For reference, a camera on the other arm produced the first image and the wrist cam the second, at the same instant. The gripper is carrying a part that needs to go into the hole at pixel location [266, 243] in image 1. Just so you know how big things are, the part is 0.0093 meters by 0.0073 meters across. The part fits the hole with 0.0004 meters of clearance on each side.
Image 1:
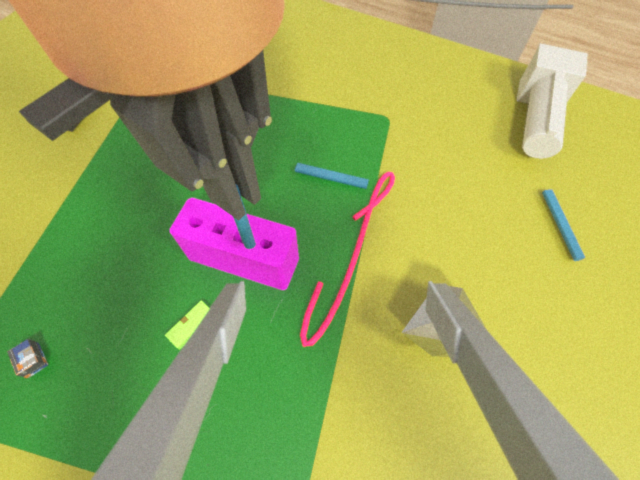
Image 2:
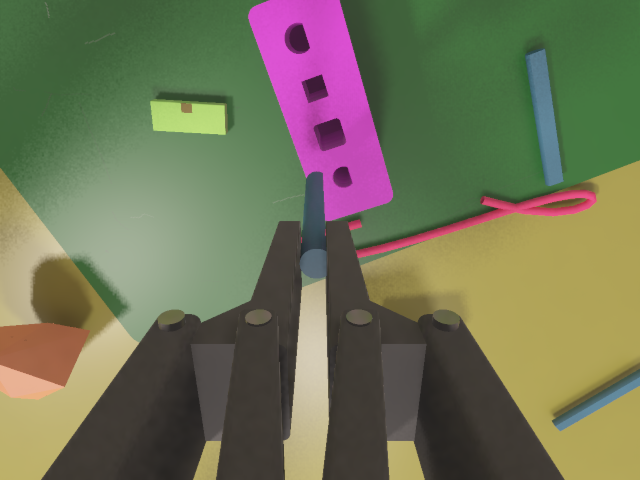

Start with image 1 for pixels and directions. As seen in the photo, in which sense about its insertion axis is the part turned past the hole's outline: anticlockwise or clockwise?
clockwise

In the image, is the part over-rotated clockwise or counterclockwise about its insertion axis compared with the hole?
clockwise

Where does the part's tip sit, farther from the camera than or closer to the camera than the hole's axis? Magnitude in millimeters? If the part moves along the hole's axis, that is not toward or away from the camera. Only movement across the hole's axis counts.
5 mm closer

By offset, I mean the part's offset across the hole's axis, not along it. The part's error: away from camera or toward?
Toward the camera.
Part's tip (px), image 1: x=249, y=243
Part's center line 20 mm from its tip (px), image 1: x=245, y=230
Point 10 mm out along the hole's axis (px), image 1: x=264, y=237
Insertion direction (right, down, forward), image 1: [0.00, 0.47, 0.88]
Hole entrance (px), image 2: x=343, y=177
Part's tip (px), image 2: x=316, y=181
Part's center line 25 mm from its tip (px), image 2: x=316, y=201
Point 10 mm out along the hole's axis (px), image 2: x=345, y=183
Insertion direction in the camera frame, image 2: [-0.01, -0.43, 0.90]
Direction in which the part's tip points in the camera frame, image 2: [-0.01, -0.43, 0.90]
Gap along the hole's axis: 15 mm
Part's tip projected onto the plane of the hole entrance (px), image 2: x=316, y=171
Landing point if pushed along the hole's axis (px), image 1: x=253, y=252
